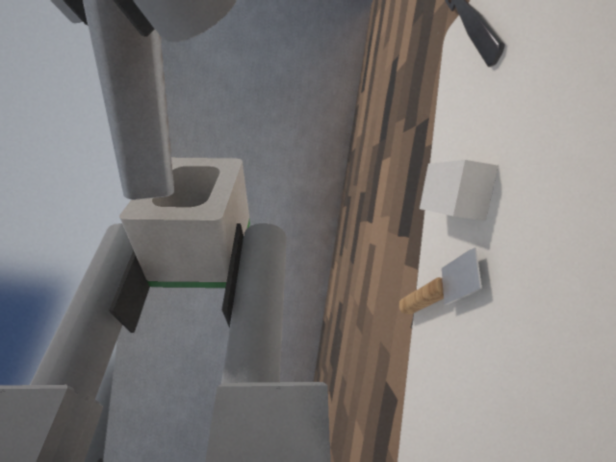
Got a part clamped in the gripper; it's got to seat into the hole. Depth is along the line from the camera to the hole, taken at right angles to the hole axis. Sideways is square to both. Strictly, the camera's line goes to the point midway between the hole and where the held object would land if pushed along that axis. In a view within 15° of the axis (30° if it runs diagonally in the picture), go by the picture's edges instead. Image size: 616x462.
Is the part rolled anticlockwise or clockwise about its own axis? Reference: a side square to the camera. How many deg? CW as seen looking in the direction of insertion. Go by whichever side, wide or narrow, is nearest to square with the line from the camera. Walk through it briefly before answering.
Across its leading end, its midline runs from [125, 180] to [166, 176]
Square to the camera, that would run from [125, 179] to [166, 177]
So it's rolled about 2° anticlockwise
So: anticlockwise, 2°

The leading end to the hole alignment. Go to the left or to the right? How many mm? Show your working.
Leading end at [146, 178], hole at [188, 184]
Gap along the axis ≈ 9.8 mm
Pushed straight in, it lands at [157, 210]
Its miss has a component of 37.0 px to the left
Scale that way ≈ 3.81 px/mm
Offset = 37.0 / 3.81 = 9.7 mm
So: right, 9.7 mm

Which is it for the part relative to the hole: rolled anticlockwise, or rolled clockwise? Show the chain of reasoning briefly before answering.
Across its leading end, its midline runs from [125, 180] to [166, 176]
Matched to the hole, that would run from [127, 175] to [165, 181]
So it's rolled about 26° anticlockwise
So: anticlockwise

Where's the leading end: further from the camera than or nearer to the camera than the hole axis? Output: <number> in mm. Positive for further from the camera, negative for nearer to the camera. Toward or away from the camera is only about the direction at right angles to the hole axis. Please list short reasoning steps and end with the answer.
Leading end at [146, 178], hole at [188, 184]
Gap along the axis ≈ 9.8 mm
Pushed straight in, it lands at [157, 210]
Its miss has a component of 18.8 px nearer to the camera
Scale that way ≈ 1.87 px/mm
Offset = 18.8 / 1.87 = 10.1 mm
So: -10.1

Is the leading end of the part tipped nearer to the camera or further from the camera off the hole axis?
further

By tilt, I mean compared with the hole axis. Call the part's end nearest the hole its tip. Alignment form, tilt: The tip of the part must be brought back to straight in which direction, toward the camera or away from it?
The tip must be brought back 6° toward the camera.

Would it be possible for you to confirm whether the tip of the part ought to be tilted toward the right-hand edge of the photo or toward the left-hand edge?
It ought to be tilted toward the right-hand edge.

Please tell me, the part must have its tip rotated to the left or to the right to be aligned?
To the right.

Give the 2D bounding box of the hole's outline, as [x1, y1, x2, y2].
[152, 165, 220, 207]

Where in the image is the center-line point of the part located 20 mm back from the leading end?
[134, 97]

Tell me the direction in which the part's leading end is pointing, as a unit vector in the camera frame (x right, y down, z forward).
[-0.19, 0.74, 0.64]

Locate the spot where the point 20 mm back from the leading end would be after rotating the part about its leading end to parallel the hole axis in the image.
[118, 95]

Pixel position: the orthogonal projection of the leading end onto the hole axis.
[180, 154]
